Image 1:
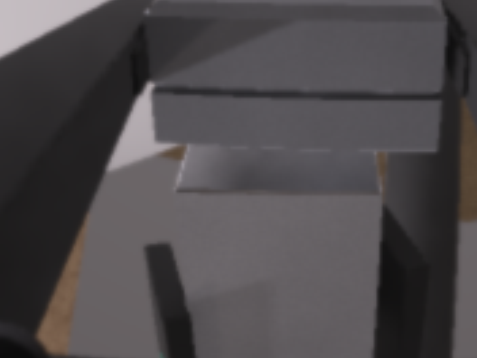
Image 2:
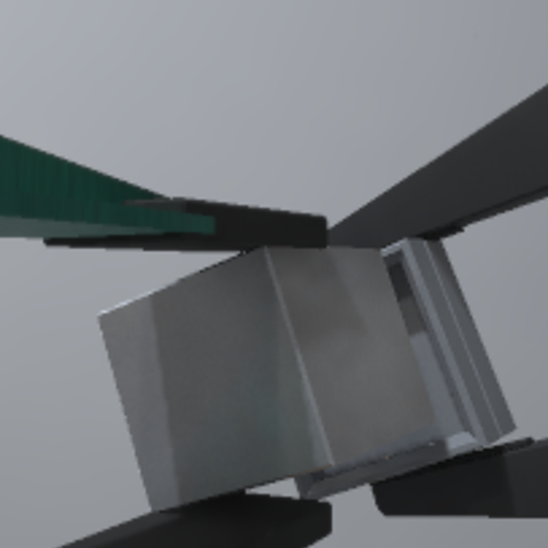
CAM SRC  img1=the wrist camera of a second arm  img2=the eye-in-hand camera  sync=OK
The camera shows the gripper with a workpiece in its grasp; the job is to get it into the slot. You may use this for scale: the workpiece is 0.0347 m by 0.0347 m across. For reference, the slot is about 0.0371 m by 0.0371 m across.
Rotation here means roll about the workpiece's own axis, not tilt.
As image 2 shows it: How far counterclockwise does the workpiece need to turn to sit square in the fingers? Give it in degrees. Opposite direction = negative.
-18
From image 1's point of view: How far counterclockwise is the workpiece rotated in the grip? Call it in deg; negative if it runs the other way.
-18
